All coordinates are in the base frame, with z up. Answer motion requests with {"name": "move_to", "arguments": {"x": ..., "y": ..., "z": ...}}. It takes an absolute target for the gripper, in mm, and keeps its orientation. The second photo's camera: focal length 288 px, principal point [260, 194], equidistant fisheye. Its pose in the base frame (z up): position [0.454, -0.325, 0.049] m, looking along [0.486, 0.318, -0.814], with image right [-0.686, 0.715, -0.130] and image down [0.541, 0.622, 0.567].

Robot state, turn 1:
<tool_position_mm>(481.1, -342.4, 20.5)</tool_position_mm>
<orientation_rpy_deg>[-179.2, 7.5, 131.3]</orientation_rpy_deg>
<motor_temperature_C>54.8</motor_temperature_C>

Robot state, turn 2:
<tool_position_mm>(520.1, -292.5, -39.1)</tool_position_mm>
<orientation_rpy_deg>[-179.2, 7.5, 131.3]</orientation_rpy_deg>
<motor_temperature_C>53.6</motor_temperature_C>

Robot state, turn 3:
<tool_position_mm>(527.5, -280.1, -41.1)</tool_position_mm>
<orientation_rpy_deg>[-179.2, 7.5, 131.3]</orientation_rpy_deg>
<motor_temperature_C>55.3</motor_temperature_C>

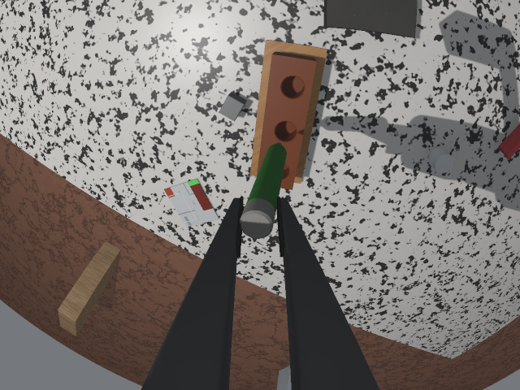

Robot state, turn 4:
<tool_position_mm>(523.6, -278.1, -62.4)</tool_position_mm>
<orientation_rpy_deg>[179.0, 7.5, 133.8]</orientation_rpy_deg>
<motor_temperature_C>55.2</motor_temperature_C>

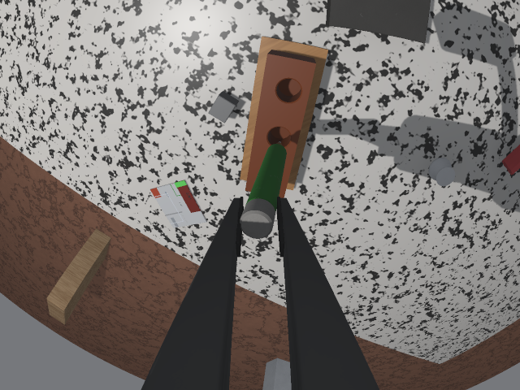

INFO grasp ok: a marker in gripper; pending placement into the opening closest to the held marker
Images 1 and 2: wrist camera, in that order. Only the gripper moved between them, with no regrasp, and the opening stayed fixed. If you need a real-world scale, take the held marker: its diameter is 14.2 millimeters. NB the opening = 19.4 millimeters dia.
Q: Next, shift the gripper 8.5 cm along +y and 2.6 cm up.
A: {"name": "move_to", "arguments": {"x": 523.6, "y": -193.1, "z": -36.4}}
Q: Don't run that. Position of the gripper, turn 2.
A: (520.1, -292.5, -39.1)
